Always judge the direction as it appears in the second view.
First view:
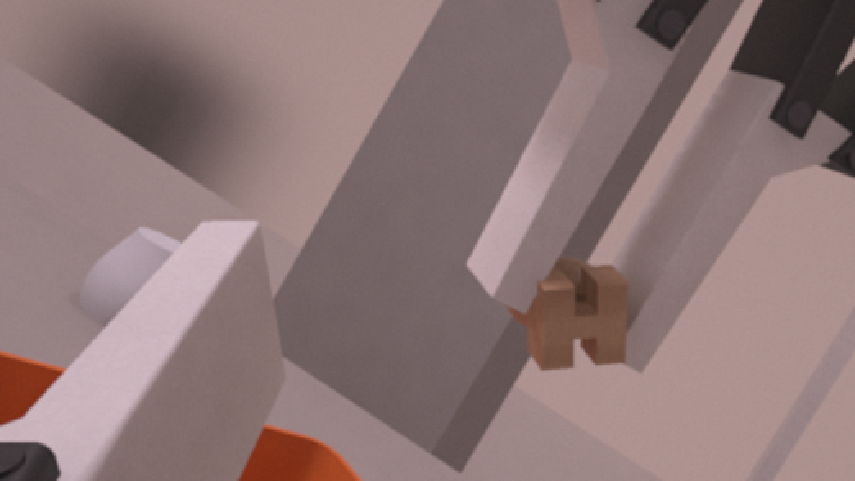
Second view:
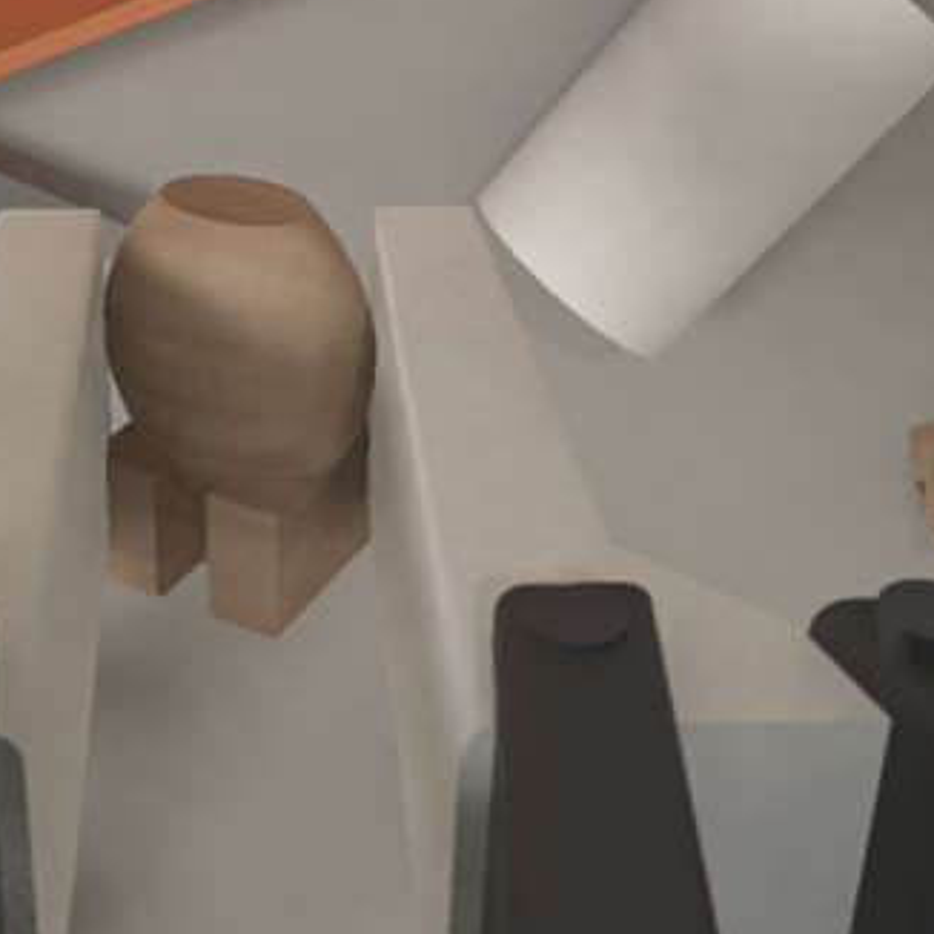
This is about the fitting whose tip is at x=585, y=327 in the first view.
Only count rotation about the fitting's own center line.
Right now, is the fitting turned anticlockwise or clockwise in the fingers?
clockwise
